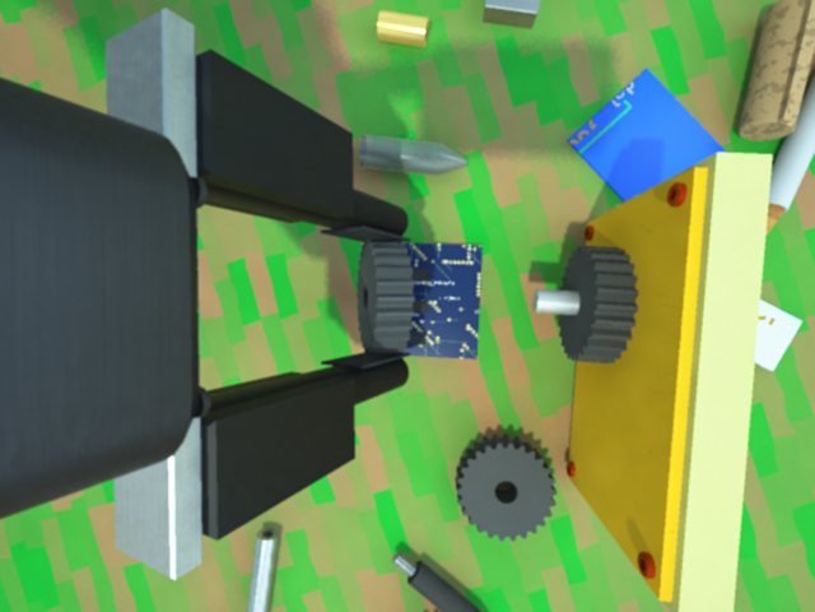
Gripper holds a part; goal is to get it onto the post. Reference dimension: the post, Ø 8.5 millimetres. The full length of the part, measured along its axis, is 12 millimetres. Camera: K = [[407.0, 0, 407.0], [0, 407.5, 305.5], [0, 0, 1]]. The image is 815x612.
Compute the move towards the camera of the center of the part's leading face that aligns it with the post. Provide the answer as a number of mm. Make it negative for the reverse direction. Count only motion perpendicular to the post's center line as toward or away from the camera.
-0.2

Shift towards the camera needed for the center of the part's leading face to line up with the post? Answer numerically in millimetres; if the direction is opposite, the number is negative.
-0.2

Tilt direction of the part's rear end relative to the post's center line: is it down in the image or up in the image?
down

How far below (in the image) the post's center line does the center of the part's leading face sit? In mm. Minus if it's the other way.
2.1

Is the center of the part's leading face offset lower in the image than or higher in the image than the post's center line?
lower

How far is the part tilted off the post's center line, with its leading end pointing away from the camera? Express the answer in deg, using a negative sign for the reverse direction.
20

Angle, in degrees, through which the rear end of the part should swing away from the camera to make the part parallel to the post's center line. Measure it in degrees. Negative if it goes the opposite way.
20
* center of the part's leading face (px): (398, 297)
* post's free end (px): (535, 300)
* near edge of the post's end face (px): (538, 300)
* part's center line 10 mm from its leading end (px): (371, 297)
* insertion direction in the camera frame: [0.99, 0.07, -0.07]
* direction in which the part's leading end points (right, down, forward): [0.96, -0.01, 0.28]
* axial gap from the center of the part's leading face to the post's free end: 49.8 mm
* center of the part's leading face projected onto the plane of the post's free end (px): (535, 306)
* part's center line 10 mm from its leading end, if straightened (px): (371, 295)
